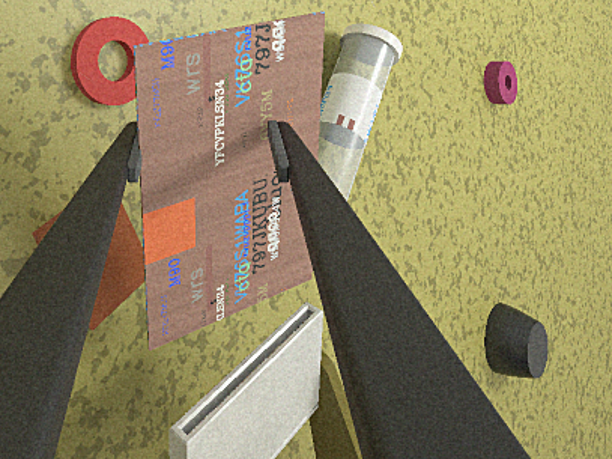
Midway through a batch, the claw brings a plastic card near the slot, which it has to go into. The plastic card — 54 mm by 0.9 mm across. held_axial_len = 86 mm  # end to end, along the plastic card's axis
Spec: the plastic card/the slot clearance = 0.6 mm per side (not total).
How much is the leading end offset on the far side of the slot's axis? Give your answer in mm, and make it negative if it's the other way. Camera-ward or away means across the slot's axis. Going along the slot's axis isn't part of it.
6
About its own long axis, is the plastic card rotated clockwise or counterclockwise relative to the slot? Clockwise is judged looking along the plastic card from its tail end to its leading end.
clockwise
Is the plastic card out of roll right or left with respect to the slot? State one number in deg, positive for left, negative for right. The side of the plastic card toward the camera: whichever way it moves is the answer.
18
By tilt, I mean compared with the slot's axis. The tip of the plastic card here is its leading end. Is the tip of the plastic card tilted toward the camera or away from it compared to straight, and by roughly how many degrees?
Away from the camera, 2°
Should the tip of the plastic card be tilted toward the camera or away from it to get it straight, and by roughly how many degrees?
Toward the camera, 2°
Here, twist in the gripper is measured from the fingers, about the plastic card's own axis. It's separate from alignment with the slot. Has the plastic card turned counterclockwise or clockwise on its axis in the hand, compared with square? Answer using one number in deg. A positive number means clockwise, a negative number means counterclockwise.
-28
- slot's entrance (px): (254, 362)
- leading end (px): (235, 311)
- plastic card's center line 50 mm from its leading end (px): (236, 157)
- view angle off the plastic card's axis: 46 degrees
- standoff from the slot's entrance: 11 mm
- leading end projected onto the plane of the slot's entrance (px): (235, 342)
